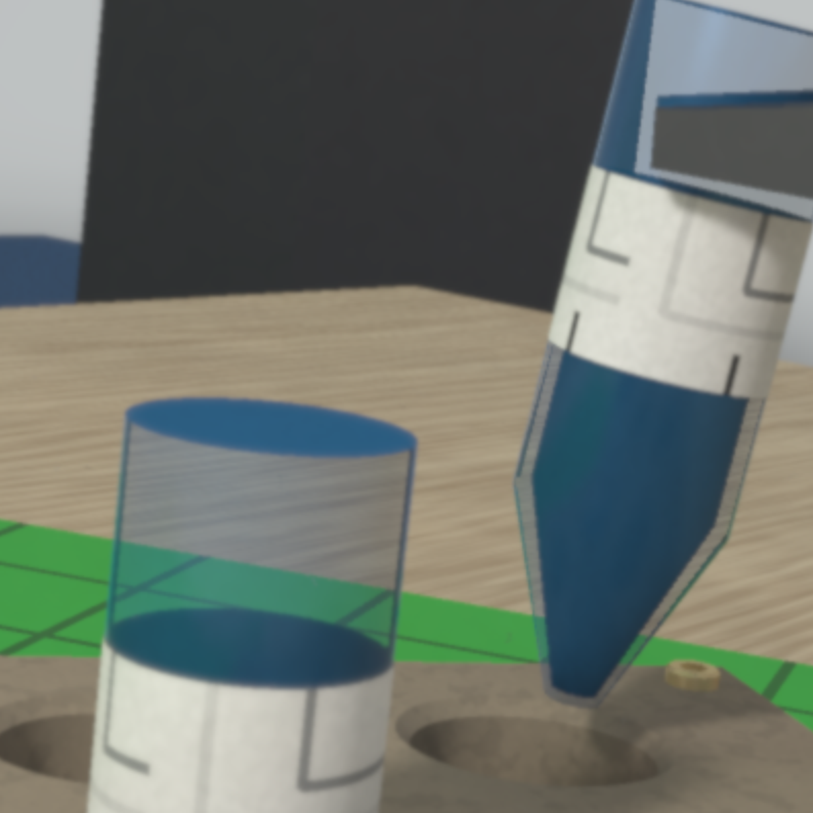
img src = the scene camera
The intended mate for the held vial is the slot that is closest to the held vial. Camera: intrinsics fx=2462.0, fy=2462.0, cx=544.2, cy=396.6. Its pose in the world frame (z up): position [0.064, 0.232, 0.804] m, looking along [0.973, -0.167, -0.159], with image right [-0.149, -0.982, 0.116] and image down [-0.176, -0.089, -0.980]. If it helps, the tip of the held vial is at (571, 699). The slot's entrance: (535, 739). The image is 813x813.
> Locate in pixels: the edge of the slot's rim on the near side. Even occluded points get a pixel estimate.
(530, 777)

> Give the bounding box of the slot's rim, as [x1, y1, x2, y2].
[411, 701, 659, 780]

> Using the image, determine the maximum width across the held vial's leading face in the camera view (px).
55 px

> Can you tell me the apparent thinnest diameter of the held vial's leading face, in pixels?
14 px

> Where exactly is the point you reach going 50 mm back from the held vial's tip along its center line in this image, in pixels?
(726, 106)

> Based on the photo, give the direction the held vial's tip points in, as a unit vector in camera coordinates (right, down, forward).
[-0.24, 0.96, 0.14]

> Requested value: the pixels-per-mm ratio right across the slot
12.2

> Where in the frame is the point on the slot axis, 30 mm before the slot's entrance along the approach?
(579, 379)

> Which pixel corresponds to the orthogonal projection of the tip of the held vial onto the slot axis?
(540, 700)

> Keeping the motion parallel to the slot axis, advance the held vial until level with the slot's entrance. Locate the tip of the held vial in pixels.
(566, 737)

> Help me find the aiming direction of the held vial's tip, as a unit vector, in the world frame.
[0.01, 0.13, -0.99]

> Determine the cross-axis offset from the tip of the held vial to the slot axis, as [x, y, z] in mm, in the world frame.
[-1.0, 2.7, 0.0]

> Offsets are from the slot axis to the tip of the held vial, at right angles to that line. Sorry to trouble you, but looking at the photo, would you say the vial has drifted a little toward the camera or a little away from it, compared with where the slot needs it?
away

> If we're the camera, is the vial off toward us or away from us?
away from us

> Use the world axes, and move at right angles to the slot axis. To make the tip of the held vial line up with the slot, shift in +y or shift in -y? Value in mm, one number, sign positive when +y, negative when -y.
2.7

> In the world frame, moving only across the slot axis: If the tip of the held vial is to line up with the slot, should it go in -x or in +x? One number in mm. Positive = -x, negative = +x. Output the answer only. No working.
1.0

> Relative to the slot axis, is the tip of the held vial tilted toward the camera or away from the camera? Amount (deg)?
Toward, 1 deg

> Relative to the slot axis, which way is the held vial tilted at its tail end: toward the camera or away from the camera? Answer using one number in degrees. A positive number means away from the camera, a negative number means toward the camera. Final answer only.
1

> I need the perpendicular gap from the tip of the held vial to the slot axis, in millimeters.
2.9 mm
